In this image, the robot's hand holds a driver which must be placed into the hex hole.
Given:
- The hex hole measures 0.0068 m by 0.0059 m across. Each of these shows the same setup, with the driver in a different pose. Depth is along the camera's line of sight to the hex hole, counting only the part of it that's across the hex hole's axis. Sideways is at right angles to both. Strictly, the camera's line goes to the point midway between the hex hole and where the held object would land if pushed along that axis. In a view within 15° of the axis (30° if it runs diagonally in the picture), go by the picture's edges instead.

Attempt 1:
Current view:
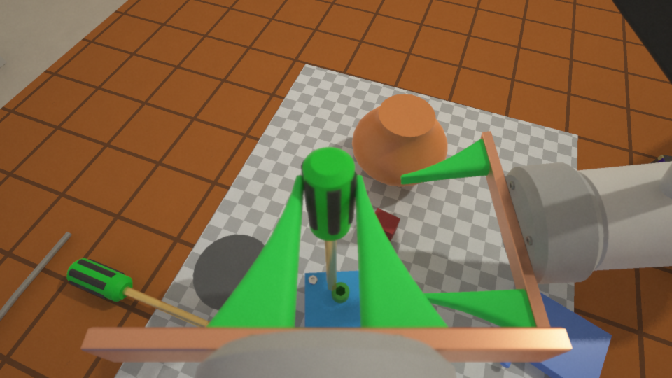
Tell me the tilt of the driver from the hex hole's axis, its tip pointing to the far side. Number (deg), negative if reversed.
-4
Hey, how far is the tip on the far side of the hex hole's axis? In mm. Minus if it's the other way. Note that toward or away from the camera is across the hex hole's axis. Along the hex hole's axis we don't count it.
1

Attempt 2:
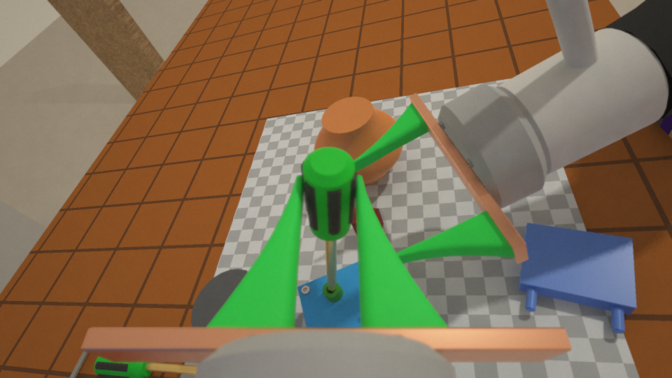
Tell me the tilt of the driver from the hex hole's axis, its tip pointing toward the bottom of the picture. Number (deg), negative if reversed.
-4
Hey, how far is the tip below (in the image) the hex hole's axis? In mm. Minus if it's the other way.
0

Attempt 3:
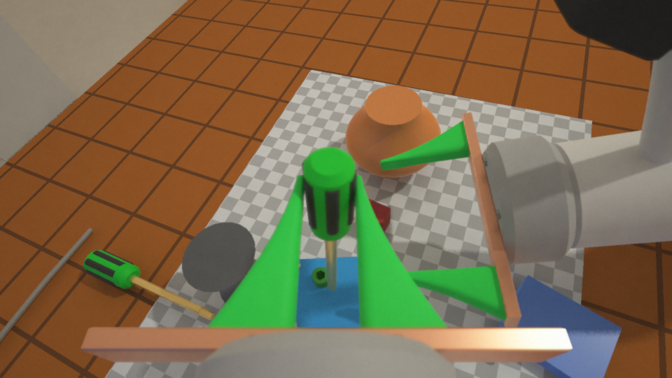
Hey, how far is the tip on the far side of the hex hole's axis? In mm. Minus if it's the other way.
-10

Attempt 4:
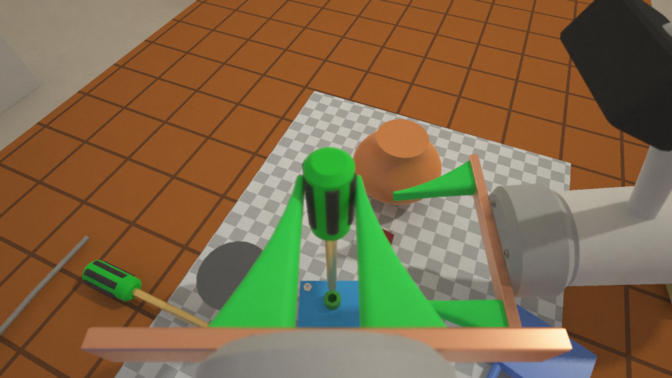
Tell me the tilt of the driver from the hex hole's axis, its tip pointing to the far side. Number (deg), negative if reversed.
0
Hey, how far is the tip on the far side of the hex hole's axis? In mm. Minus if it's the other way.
0
